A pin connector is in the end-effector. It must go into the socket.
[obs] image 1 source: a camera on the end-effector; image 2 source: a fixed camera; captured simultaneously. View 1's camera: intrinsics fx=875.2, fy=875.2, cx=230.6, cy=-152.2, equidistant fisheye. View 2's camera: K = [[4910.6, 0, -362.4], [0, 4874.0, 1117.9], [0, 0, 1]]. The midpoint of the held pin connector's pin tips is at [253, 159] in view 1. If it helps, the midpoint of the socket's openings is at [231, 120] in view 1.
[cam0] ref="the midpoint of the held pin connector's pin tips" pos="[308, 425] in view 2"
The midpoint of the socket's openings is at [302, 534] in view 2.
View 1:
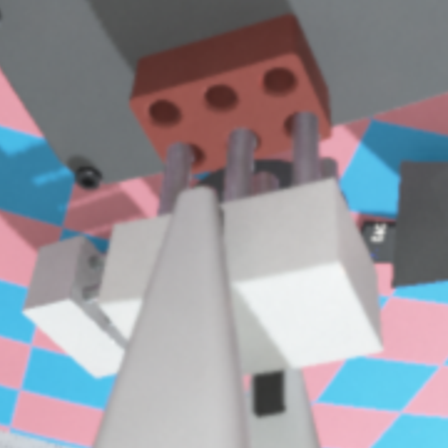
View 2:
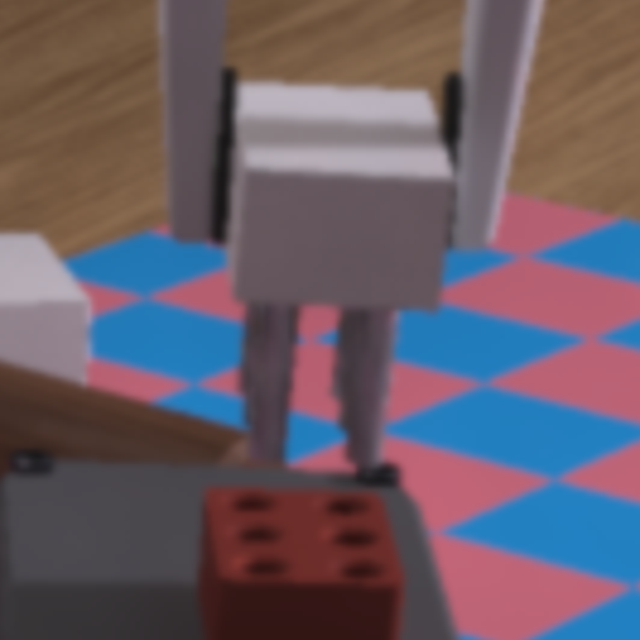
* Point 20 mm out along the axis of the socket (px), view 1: [227, 192]
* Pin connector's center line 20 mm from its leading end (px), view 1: [248, 241]
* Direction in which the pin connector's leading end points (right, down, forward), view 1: [0.06, -0.41, 0.91]
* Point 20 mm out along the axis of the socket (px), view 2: [315, 384]
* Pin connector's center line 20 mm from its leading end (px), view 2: [323, 274]
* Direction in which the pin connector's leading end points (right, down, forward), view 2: [-0.03, 0.88, 0.47]
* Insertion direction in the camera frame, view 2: [-0.02, 0.89, 0.45]
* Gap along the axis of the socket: 13.0 mm
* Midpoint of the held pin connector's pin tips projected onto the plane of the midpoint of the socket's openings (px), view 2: [299, 521]
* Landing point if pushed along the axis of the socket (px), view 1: [254, 114]

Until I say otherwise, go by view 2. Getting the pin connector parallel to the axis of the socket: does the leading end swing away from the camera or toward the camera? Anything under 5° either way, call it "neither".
neither

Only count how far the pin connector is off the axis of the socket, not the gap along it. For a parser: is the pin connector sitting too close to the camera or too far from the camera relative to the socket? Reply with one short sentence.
It is too far from the camera.

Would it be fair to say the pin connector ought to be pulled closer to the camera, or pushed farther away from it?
pulled

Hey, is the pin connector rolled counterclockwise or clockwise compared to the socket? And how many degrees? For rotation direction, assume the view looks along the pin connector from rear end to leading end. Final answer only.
1° clockwise

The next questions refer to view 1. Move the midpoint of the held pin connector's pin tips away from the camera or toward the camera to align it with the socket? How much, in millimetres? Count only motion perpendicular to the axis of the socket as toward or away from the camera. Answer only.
1.9 mm away

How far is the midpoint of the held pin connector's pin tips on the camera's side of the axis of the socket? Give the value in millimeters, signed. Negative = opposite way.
1.9
